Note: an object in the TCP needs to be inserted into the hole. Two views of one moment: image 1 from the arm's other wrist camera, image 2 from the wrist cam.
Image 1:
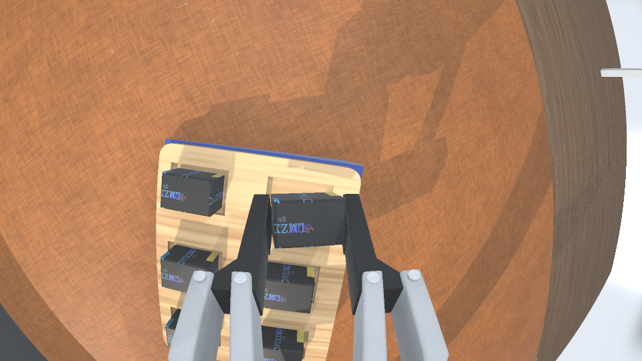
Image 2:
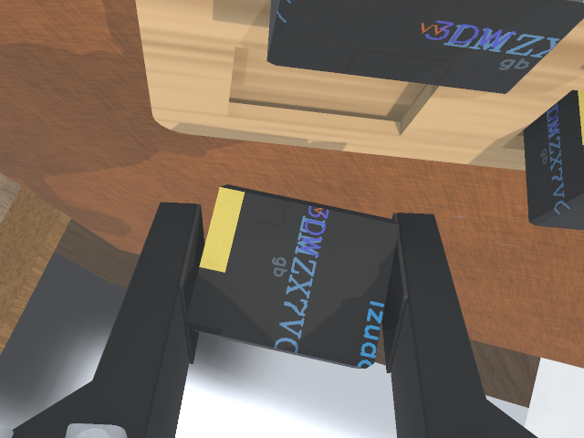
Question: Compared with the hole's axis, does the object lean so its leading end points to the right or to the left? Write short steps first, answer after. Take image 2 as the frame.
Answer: Leading end at [308, 214]
20 mm back along its center line: [285, 321]
If it were straight, that would be at [303, 323]
The difference has a component of 18.7 px to the left
At about 5.67 px/mm, that's 18.7 / 5.67 = 3.3 mm
Its rear end leans asin(3.3 / 20) = 9° that way, so its leading end points to the right
So: Right

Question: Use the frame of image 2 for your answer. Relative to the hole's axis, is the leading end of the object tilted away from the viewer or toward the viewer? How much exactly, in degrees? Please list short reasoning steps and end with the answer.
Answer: If it were straight, the object would be seen about 73° from end-on
It's seen about 76° from end-on
Its rear end leans 76 - 73 = 3° away from the viewer, so its leading end points toward the viewer
So: 3 deg toward

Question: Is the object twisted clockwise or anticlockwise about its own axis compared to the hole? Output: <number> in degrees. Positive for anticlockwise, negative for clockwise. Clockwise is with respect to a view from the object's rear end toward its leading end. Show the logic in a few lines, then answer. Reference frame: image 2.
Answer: Across its leading end, its midline runs from [232, 198] to [385, 231]
Matched to the hole, that would run from [232, 195] to [383, 233]
So it's rolled about 8° anticlockwise
So: 8

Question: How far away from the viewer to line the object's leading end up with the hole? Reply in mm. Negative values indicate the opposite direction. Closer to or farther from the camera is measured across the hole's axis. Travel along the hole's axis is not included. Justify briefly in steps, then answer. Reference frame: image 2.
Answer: Image 2: leading end at [308, 214], hole at [328, 97]
Image 1: leading end at [302, 213], hole at [297, 204]
Let g be the gap along the axis, d the offset away from image 2's camera, and s the offset to the right in image 2
s ≈ -2.8 mm
In image 2 it looks 21.3 mm out along the axis: 0.88 g + 0.47 d + 0.01 s = 21.3
In image 1 it looks 4.2 mm out along the axis: 0.21 g - 0.97 d + 0.14 s = 4.2
Solving: g = 24.0 mm, d = 0.5 mm
So: -0.5

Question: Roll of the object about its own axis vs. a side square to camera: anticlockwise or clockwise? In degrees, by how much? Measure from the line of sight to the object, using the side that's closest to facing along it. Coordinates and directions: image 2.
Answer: 2 deg anticlockwise
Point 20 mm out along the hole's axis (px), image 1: [296, 212]
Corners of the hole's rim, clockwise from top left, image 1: [268, 176], [333, 185], [326, 230], [262, 221]
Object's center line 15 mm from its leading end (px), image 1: [307, 219]
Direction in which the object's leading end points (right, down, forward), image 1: [-0.22, -0.08, 0.97]
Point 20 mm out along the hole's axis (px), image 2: [324, 194]
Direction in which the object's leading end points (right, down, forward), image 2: [0.21, -0.95, 0.23]
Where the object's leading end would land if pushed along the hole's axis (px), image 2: [313, 98]
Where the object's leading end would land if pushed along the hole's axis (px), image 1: [302, 203]

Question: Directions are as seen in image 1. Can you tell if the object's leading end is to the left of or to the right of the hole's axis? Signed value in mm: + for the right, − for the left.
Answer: 2.7

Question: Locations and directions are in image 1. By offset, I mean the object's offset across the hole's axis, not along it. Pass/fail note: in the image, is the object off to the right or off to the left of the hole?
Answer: Off to the right
